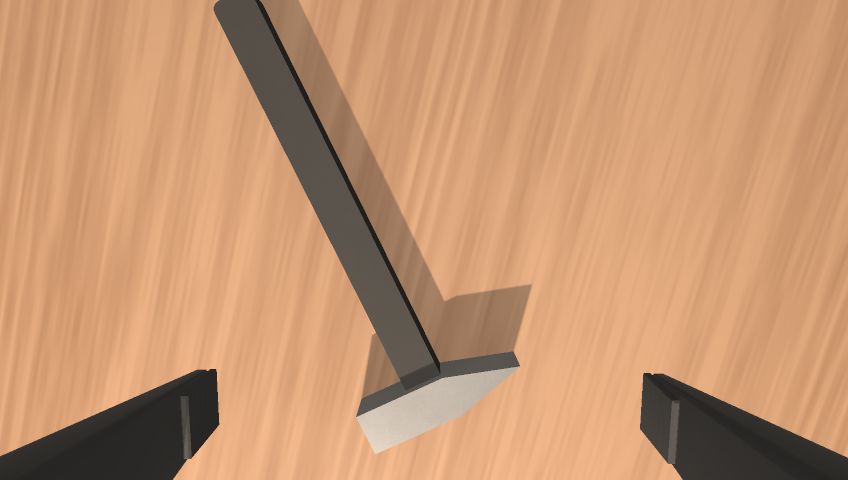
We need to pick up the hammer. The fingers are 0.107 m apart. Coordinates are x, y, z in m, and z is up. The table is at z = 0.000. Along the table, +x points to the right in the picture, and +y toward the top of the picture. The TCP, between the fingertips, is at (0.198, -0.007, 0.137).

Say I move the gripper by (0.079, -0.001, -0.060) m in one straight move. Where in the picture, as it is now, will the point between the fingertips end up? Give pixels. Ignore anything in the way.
(646, 331)

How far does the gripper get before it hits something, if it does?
All the way

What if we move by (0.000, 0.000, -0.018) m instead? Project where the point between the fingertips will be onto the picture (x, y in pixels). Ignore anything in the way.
(429, 372)

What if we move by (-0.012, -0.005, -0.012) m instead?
(384, 398)

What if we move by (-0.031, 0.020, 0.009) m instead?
(294, 334)
